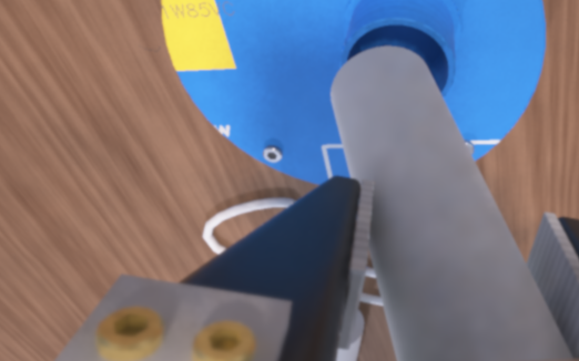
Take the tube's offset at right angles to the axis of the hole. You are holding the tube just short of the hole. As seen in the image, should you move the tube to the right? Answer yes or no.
Yes
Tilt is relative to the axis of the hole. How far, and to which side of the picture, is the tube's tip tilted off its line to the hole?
17.7° to the left
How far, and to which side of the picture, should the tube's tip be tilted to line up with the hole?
17.7° to the right
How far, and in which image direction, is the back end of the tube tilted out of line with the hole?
17.7° to the right
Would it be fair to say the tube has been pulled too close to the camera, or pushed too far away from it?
pushed
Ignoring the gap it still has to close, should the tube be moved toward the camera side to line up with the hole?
Yes
